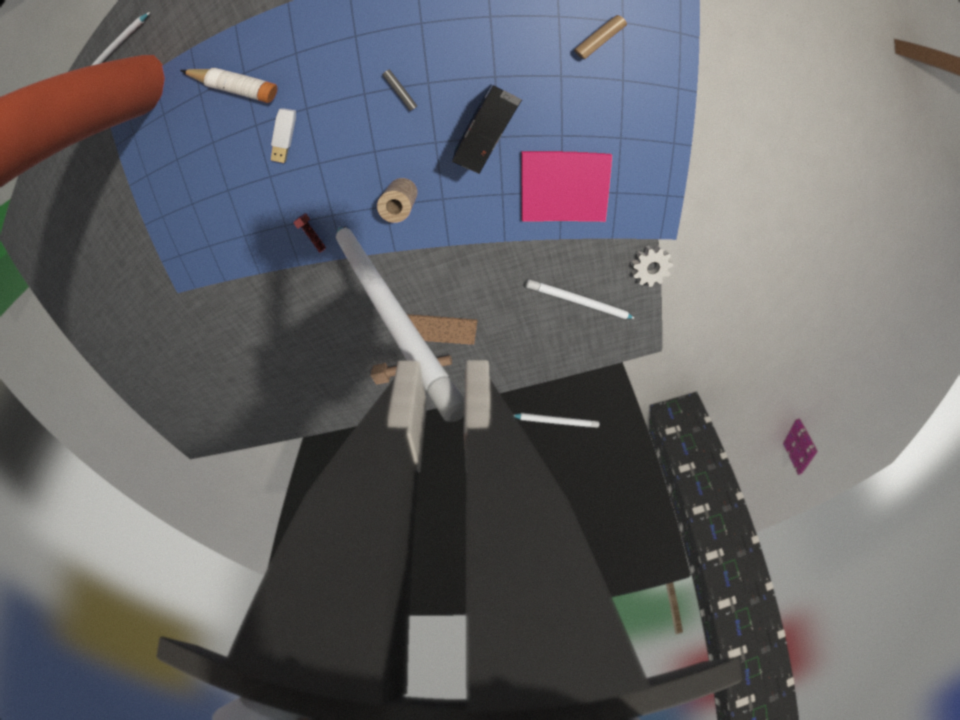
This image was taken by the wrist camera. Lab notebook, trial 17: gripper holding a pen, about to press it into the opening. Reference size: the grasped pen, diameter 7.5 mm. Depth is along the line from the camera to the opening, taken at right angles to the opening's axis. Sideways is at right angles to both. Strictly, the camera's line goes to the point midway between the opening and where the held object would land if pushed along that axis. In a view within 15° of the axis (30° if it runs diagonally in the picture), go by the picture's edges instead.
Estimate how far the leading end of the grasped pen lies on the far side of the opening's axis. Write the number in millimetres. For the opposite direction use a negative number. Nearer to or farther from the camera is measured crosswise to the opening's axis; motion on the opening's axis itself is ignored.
-11.0
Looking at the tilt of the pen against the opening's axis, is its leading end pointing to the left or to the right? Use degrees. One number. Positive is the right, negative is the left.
-29
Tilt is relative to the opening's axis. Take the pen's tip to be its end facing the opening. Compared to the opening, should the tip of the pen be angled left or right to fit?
Right.
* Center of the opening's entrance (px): (394, 207)
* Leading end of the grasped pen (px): (338, 226)
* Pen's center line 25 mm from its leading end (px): (353, 251)
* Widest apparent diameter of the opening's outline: 17 px
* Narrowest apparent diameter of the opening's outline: 16 px
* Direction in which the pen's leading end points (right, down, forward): [-0.53, -0.68, 0.51]
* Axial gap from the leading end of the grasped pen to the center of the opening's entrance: 82.0 mm
